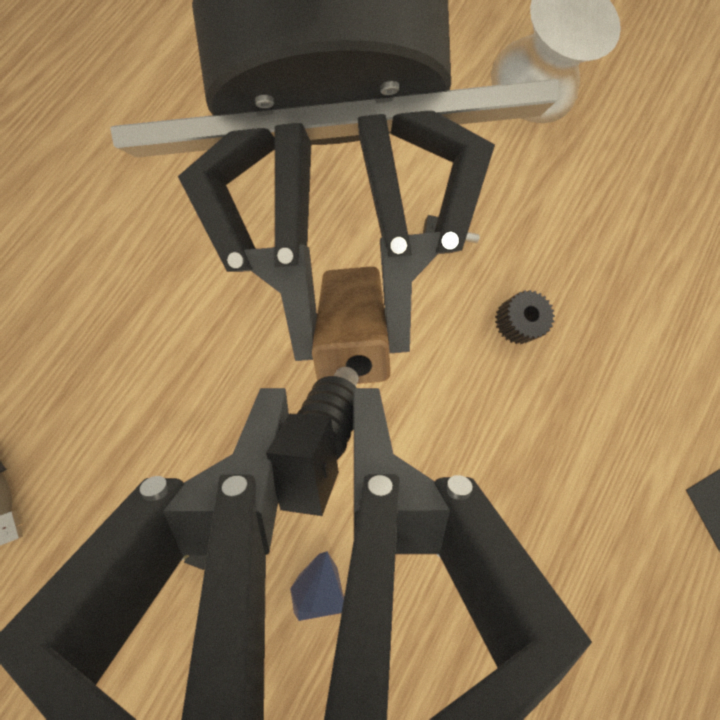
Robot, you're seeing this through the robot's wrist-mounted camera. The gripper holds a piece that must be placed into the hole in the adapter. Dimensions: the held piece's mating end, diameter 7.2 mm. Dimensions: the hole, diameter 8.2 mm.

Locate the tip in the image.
(347, 376)
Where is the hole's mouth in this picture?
(358, 365)
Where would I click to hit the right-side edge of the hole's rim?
(372, 365)
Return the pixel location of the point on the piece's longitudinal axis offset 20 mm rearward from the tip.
(327, 417)
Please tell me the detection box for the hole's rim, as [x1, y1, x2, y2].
[345, 354, 372, 376]
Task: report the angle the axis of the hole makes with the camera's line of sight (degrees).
36.7
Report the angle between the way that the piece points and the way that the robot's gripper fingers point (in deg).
14.8
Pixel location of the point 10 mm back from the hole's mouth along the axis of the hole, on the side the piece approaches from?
(359, 386)
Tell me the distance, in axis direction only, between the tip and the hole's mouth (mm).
3.8
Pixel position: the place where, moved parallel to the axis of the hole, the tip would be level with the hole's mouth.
(347, 369)
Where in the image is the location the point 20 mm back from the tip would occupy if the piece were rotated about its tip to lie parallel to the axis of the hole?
(346, 423)
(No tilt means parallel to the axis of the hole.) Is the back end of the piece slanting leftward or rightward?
It slants leftward.
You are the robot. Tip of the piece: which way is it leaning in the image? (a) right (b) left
a
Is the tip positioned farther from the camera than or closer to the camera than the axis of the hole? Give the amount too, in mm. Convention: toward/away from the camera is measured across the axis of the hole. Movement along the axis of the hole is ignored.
1.3 mm farther
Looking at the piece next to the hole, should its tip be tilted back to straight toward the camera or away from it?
Its tip should be tilted back toward the camera.
